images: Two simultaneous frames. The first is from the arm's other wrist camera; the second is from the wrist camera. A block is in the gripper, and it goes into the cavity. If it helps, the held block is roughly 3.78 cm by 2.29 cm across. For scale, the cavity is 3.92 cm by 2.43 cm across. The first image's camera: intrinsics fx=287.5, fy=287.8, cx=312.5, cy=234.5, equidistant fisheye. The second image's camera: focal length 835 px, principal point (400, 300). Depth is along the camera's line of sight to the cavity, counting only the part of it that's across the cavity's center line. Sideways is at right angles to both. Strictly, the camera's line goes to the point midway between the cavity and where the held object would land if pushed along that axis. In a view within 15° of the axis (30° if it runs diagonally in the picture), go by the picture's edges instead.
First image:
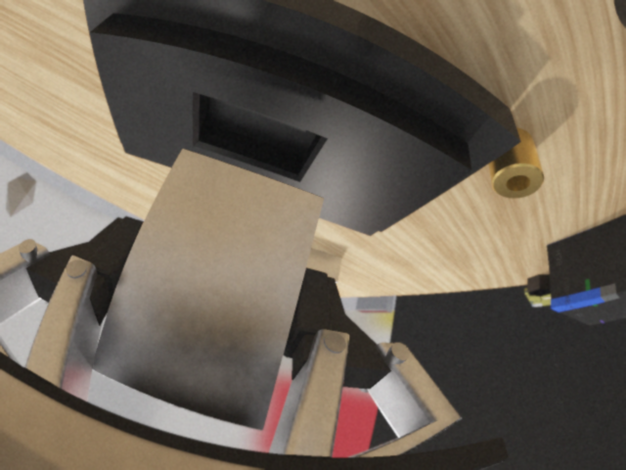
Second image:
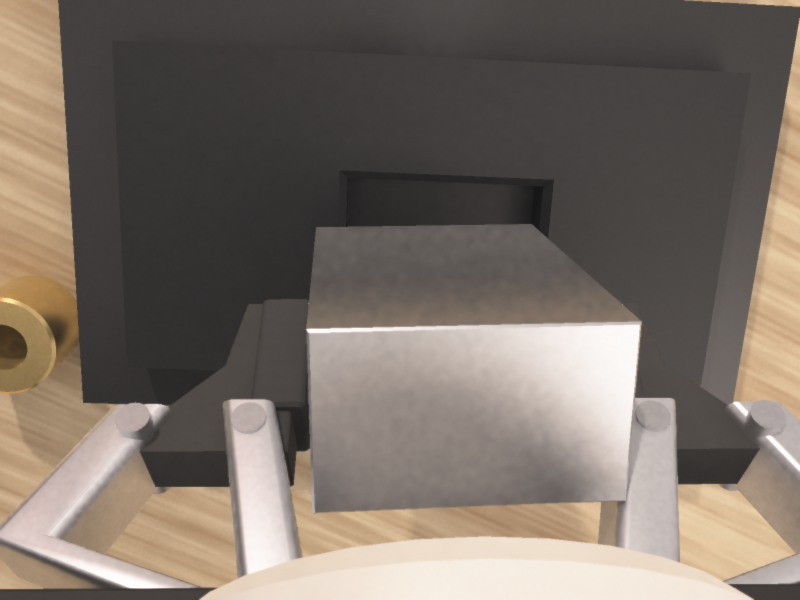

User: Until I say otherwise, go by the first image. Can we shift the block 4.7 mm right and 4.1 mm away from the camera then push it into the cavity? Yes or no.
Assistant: No. That move goes the wrong way. Tilt the block's tail end 2° right, pivoting on its leading end. Twist it 3° clockwise, as seen from its tail end. Shift the block 4.7 mm left and 4.1 mm away from the camera. Then guide it straight in.
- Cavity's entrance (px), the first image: (251, 140)
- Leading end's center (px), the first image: (248, 192)
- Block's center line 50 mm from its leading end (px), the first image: (186, 373)
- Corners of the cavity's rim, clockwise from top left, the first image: (197, 97), (320, 139), (297, 178), (196, 144)
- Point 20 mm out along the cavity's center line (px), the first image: (230, 192)
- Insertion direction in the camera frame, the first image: [0.20, -0.90, 0.39]
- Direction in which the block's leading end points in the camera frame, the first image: [0.23, -0.88, 0.41]
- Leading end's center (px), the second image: (424, 288)
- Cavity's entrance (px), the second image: (442, 243)
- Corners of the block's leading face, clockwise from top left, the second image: (316, 226), (531, 223), (525, 345), (319, 351)
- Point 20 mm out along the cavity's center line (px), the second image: (452, 267)
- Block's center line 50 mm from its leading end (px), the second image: (466, 400)
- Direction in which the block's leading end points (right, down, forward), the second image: [-0.08, -0.29, 0.95]
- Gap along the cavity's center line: 20.5 mm
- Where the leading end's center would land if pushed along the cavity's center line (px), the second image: (417, 261)
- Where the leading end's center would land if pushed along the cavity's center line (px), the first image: (268, 138)
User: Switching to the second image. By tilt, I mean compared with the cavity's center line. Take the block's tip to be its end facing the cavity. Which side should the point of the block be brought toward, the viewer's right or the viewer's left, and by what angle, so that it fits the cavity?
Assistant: The viewer's right, 2°
